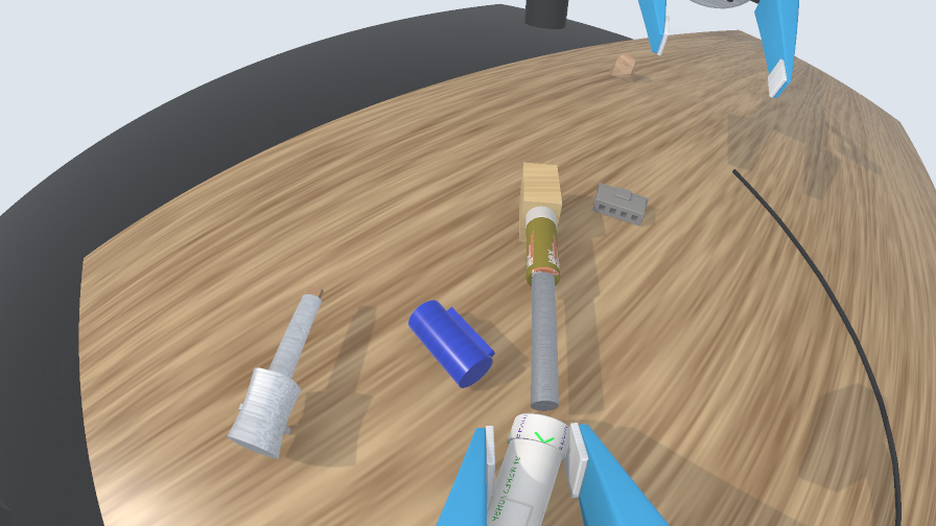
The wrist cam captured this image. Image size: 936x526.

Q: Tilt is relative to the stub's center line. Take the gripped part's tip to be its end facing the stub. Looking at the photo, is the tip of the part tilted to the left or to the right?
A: To the right.
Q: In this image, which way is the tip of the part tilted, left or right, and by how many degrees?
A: Right, 14.8 degrees
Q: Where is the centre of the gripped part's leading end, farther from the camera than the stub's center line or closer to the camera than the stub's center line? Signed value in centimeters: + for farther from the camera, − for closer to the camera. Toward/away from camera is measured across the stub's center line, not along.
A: 0.34
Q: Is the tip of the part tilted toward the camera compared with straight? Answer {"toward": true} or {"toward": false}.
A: {"toward": false}
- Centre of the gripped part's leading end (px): (543, 425)
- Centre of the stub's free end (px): (544, 406)
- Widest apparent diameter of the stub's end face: 28 px
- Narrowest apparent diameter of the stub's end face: 10 px
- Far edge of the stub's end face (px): (544, 411)
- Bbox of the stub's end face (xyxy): [530, 400, 558, 411]
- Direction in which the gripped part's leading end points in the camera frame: [0.35, -0.69, 0.63]
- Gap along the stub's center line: 0.54 cm
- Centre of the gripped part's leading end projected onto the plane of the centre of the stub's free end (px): (543, 410)
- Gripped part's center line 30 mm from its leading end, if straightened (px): (540, 522)
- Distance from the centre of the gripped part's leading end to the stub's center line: 0.34 cm
